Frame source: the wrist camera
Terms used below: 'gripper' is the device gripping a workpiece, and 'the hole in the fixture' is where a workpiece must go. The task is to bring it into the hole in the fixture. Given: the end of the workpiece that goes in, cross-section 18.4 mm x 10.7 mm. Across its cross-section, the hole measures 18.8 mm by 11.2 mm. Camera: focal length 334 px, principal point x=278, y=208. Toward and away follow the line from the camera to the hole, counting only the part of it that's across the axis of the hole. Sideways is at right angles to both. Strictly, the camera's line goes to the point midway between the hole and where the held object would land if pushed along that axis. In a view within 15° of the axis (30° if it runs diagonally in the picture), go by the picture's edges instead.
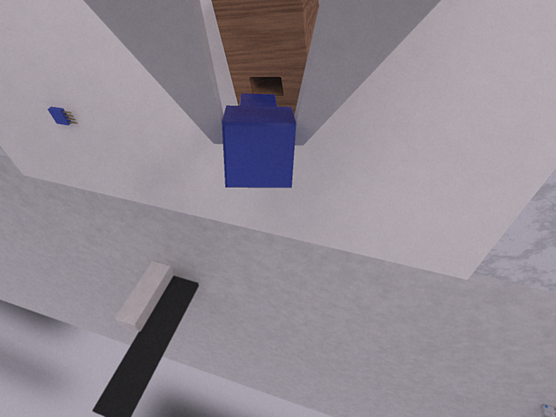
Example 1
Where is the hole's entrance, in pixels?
x=266, y=86

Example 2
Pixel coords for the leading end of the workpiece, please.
x=257, y=103

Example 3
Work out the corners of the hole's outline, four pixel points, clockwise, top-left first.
x=248, y=76, x=281, y=76, x=284, y=96, x=252, y=95

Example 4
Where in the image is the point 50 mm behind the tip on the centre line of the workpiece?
x=258, y=136

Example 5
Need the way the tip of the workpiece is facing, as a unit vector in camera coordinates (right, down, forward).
[-0.06, -0.54, 0.84]

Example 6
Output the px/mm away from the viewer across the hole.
1.6

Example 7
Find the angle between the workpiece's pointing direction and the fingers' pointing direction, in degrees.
42.9°

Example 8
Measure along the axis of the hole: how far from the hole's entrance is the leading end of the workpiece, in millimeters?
11 mm

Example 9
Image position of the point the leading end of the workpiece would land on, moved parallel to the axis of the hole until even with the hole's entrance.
x=264, y=93

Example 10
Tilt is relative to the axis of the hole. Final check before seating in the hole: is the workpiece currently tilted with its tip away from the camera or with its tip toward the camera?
It is tilted with its tip 24.5° away from the camera.

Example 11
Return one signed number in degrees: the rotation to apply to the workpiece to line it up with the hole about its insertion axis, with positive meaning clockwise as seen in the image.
-9.1

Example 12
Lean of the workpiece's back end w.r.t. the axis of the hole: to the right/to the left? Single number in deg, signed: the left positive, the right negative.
-8.5

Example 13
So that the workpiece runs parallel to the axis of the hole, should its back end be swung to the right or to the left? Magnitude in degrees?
Left, 8.5°

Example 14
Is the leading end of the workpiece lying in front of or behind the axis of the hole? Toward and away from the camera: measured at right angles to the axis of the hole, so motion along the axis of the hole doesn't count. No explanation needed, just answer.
Behind

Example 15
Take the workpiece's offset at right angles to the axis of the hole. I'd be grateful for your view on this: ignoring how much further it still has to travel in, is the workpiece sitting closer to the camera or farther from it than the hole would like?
farther
